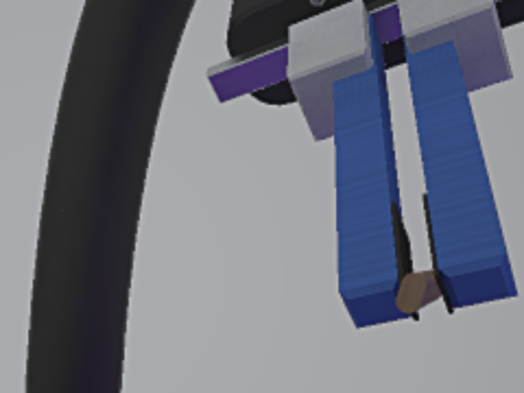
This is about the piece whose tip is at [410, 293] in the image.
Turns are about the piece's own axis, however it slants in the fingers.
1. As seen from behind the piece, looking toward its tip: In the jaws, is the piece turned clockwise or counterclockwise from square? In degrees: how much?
Counterclockwise, 30 degrees
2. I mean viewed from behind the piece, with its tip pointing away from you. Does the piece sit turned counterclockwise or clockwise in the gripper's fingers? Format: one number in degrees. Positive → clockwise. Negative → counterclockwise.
-30
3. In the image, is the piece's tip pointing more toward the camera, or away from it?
Toward
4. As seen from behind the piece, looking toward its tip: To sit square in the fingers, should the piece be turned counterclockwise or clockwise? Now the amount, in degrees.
Clockwise, 30 degrees
